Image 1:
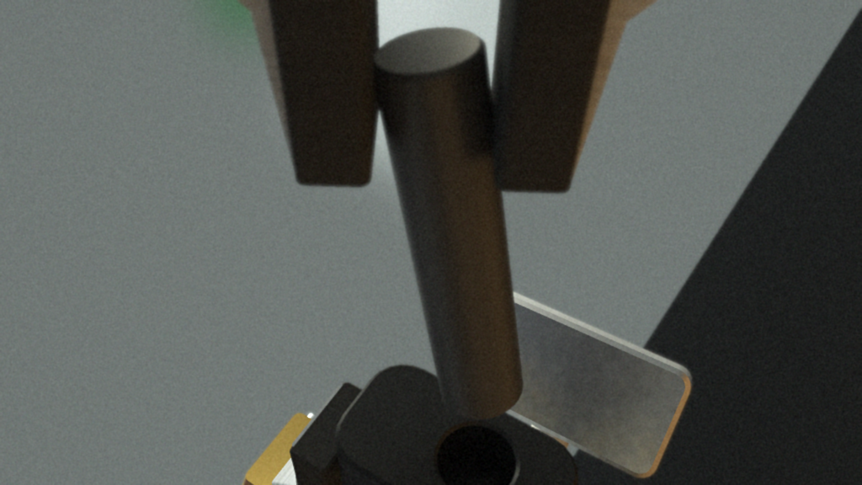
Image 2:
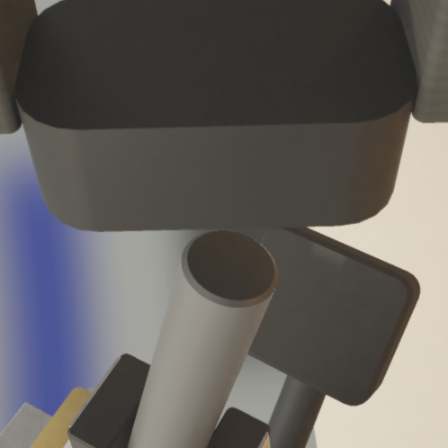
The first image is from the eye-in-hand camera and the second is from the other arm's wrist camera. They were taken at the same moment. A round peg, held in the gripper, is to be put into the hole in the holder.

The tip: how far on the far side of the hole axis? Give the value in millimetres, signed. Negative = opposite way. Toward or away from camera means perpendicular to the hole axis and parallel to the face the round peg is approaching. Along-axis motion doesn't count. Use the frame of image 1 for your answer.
5

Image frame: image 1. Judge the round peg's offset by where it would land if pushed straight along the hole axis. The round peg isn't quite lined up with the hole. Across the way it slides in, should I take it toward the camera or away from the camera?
toward

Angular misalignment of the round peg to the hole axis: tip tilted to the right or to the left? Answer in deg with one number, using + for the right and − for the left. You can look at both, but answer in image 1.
11

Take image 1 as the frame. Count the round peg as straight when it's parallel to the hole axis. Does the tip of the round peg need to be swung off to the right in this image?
No.

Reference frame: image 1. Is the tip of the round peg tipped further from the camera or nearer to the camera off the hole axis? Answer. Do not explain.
Nearer

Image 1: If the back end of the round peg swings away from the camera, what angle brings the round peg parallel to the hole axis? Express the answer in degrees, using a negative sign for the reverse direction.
-8
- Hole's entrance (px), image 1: x=476, y=459
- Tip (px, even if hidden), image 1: x=481, y=388
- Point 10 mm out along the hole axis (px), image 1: x=480, y=431
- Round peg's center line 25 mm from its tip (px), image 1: x=462, y=272
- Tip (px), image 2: x=231, y=264
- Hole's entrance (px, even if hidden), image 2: x=249, y=161
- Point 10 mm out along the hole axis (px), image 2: x=248, y=214
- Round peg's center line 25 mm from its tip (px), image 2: x=195, y=365
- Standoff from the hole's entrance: 15 mm
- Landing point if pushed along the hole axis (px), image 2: x=230, y=186
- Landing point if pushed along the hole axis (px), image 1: x=475, y=434
